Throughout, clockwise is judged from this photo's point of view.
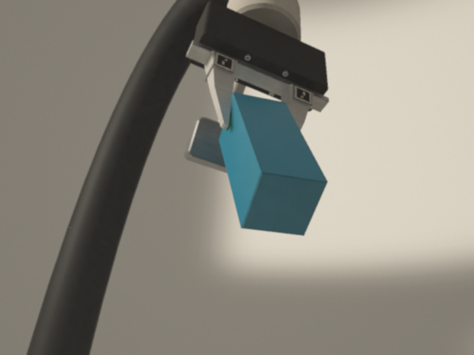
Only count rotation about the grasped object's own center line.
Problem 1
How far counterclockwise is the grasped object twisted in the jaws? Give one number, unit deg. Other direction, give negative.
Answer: 9
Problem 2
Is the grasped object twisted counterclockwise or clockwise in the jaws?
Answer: Counterclockwise
